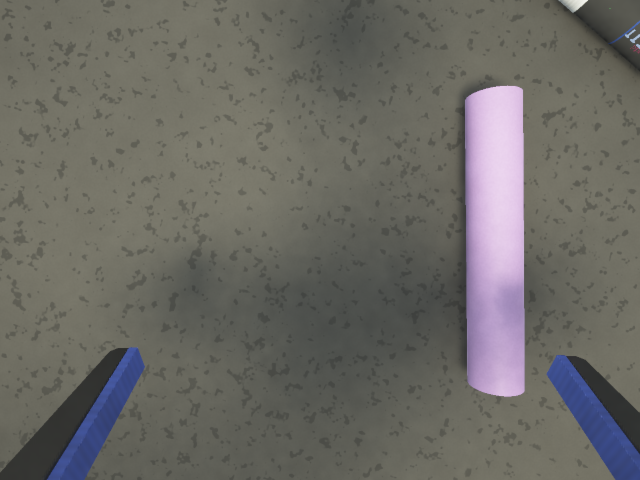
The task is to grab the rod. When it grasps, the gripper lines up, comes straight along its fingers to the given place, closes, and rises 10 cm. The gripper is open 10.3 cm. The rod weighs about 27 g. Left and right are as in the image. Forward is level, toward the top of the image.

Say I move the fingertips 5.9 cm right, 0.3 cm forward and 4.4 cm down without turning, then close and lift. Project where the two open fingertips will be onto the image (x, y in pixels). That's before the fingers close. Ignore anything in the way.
(357, 306) and (629, 311)

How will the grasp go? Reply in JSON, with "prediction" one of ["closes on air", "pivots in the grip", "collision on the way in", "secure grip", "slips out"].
{"prediction": "secure grip"}

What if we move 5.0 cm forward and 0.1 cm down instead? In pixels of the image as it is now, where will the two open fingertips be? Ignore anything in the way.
(142, 156) and (550, 163)

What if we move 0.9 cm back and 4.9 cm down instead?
(207, 335) and (466, 339)

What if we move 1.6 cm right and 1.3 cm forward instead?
(206, 304) and (616, 311)
